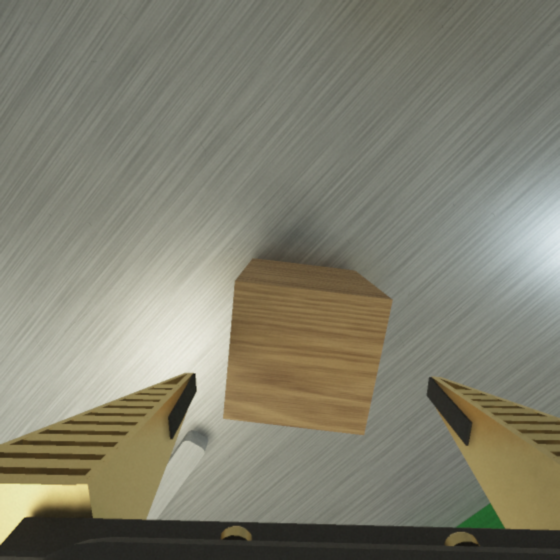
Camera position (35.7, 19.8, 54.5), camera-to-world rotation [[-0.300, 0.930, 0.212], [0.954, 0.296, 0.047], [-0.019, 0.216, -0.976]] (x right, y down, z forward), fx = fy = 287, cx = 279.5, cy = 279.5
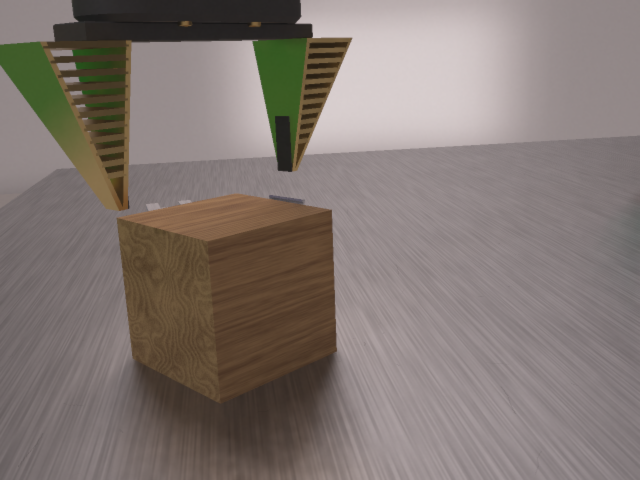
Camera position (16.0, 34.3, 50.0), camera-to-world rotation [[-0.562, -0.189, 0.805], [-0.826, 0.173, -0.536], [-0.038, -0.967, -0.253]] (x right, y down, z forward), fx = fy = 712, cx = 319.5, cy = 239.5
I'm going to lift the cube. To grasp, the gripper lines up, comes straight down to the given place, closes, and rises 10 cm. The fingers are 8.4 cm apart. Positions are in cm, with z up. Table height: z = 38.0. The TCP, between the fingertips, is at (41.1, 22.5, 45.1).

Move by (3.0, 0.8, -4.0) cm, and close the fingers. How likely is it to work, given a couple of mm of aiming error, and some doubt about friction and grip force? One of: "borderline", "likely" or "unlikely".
likely
